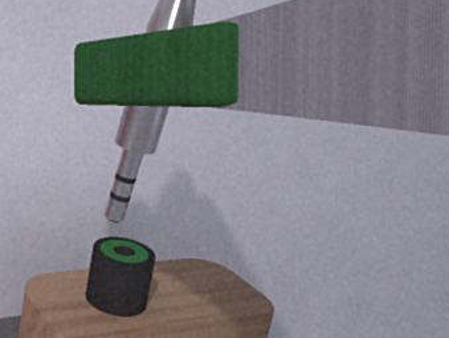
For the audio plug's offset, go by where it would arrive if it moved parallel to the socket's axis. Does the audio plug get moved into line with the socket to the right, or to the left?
right
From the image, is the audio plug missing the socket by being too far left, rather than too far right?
Yes
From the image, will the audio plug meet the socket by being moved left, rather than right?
No
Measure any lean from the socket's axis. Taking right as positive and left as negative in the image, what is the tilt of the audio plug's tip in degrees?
-6°
